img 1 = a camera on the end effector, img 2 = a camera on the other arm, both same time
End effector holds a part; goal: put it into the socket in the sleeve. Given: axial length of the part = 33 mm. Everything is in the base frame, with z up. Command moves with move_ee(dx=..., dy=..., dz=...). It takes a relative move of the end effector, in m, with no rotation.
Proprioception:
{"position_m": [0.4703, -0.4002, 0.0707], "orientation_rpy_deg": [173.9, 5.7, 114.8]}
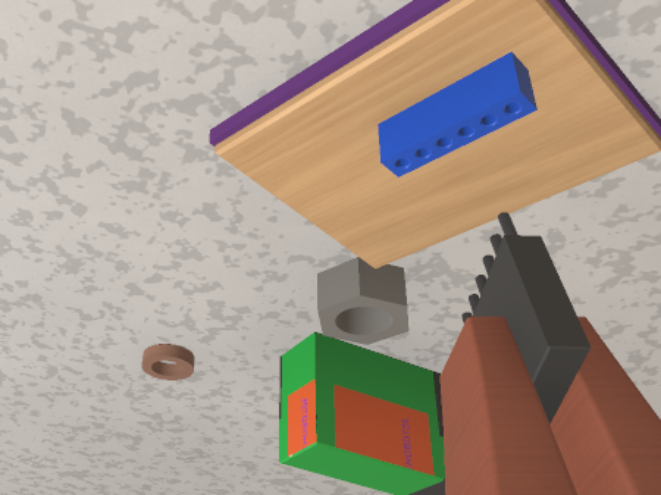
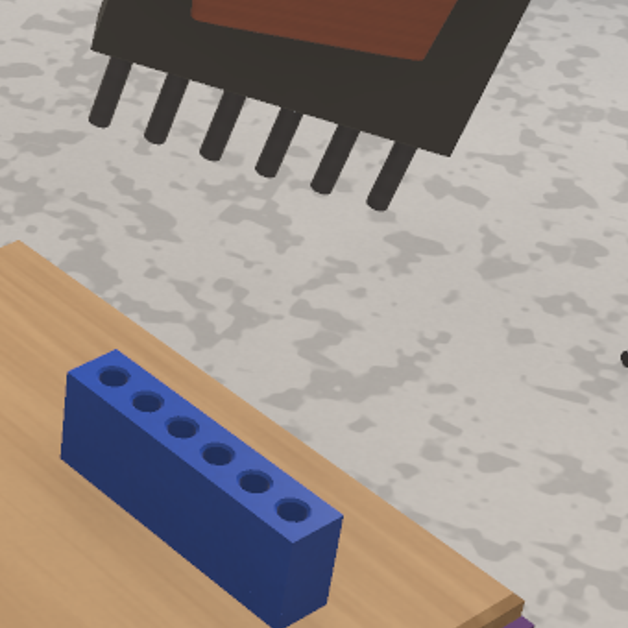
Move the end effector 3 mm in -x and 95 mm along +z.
move_ee(dx=-0.0030, dy=0.0000, dz=0.0950)
